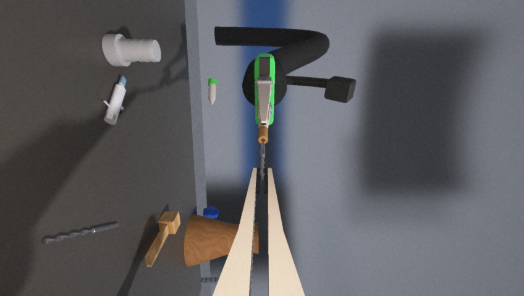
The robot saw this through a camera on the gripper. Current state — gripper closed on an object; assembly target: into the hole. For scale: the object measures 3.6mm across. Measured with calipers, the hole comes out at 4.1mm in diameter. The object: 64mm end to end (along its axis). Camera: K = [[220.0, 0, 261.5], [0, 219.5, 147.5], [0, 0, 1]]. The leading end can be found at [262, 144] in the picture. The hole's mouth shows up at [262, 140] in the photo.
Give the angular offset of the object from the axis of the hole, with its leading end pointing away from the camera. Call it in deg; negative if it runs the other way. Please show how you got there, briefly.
If it were straight, the object would be seen about 38° from end-on
It's seen about 19° from end-on
Its tail end leans 38 - 19 = 19° nearer to the camera, so its leading end points further from the camera
Answer: 19
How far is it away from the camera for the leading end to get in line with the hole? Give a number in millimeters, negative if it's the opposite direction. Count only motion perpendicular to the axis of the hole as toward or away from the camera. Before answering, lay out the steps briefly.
Leading end at [262, 144], hole at [262, 140]
Gap along the axis ≈ 4.1 mm
Pushed straight in, it lands at [262, 141]
Its miss has a component of 1.0 px further from the camera
Scale that way ≈ 0.89 px/mm
Offset = 1.0 / 0.89 = 1.1 mm
Answer: -1.1
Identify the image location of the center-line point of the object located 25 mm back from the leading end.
[262, 154]
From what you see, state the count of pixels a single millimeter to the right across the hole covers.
1.1
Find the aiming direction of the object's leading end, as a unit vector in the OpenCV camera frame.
[0.01, -0.34, 0.94]
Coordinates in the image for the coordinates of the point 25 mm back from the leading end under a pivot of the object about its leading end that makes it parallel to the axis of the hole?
[262, 163]
